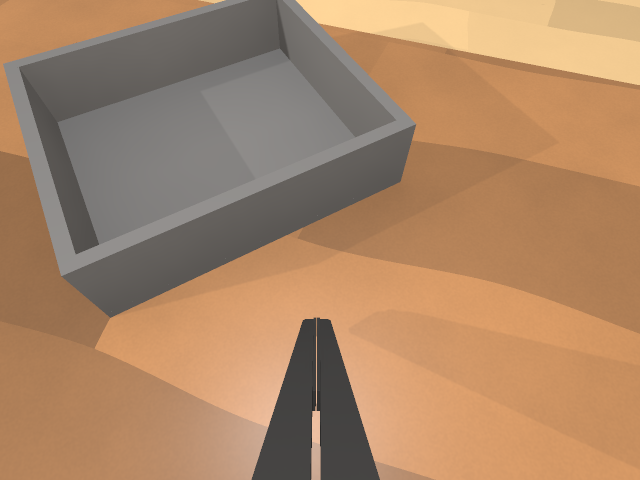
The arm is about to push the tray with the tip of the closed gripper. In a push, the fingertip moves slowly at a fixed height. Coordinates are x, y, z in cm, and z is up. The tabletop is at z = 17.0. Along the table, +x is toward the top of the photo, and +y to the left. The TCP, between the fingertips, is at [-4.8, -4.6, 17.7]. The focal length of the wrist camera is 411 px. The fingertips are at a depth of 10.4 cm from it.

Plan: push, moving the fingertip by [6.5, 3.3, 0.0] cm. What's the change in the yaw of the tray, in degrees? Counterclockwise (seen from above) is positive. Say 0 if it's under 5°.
0

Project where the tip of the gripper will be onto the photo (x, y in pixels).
[219, 139]

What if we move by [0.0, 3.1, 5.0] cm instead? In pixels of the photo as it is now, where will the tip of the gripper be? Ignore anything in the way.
[109, 210]
